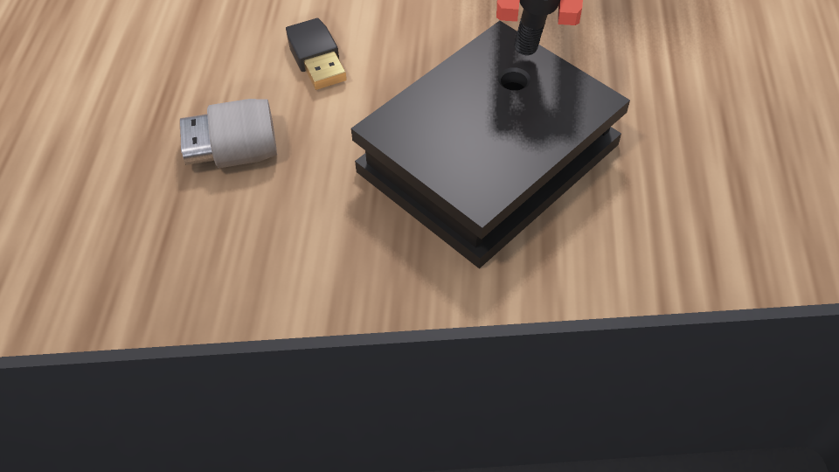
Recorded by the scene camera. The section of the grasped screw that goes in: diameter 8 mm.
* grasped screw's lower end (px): (525, 46)
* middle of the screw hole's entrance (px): (514, 78)
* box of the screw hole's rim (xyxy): [500, 69, 527, 88]
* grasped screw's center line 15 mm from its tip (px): (534, 15)
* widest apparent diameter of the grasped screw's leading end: 23 px
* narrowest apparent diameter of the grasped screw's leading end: 18 px
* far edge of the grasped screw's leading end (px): (526, 37)
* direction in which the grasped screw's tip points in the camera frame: [-0.07, 0.44, 0.90]
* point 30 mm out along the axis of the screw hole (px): (521, 5)
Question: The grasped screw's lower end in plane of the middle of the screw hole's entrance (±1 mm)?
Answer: no
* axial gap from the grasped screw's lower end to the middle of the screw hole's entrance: 5.1 mm
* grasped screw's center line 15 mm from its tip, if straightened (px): (529, 9)
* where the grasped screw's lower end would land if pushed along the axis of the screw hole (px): (524, 58)
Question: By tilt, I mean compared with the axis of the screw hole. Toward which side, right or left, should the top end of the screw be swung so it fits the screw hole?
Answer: left
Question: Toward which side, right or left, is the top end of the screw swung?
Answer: right
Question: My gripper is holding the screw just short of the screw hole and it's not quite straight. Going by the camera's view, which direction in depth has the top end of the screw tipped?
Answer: Toward the camera
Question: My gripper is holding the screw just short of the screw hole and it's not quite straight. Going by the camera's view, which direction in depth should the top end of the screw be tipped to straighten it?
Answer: Away from the camera
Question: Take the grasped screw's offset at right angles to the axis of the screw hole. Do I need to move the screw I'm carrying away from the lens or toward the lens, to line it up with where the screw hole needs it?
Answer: I need to move it toward the lens.
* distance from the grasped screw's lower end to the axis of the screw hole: 10.5 mm
